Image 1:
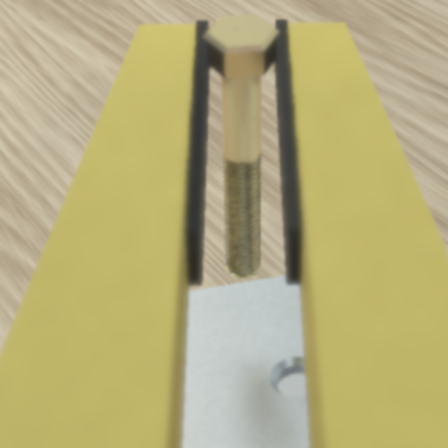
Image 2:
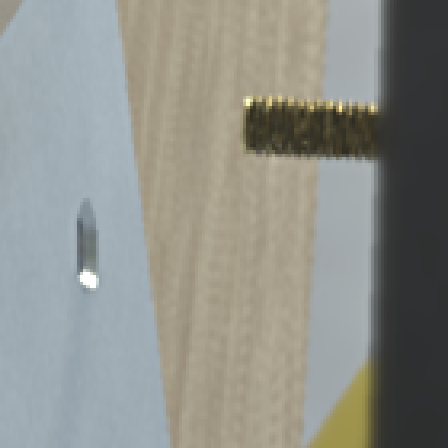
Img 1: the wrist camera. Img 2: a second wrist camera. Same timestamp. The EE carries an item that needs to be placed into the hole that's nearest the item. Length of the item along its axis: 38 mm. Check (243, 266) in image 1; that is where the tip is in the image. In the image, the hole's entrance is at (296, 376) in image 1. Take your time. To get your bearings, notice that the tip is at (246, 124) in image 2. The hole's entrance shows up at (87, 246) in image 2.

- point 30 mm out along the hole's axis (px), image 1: (278, 198)
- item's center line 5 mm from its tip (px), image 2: (309, 128)
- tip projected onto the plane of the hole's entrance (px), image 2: (106, 130)
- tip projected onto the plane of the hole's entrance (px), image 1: (250, 325)
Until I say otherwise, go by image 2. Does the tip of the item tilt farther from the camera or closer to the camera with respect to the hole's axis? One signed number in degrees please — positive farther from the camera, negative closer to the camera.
2
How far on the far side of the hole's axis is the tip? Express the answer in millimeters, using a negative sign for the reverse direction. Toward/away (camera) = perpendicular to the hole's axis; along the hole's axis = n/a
8.1
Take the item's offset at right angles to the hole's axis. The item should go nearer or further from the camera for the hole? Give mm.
Nearer, 8.1 mm.
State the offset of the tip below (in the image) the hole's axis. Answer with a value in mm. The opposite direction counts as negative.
-8.9
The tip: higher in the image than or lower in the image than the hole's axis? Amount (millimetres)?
higher, 8.9 mm
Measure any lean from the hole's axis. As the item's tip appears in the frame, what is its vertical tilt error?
Tip tilted up
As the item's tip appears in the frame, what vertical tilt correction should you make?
Tip tilted down
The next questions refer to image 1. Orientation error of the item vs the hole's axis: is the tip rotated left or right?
left
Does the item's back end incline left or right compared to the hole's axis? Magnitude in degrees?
right, 5 degrees
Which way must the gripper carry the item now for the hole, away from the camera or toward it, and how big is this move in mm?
Toward the camera, 10.7 mm.
